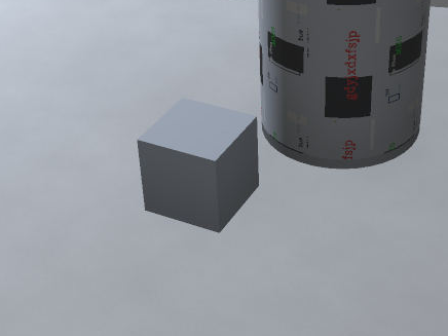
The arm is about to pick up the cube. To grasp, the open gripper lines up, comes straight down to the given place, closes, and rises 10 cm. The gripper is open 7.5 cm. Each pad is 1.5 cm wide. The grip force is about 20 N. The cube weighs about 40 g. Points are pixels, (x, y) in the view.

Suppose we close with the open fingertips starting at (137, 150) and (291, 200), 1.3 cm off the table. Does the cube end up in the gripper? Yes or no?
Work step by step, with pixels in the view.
Way in: clear.
The fingers overlap it by 2.2 cm from their tips.
Width at the pads: 3.5 cm
Once gripped, the pads press on it head-on.
Weight: about 40 g
Center of mass: (200, 163), 0.1 cm horizontally from the middle of where it's gripped
The pads can hold that.
Answer: Yes
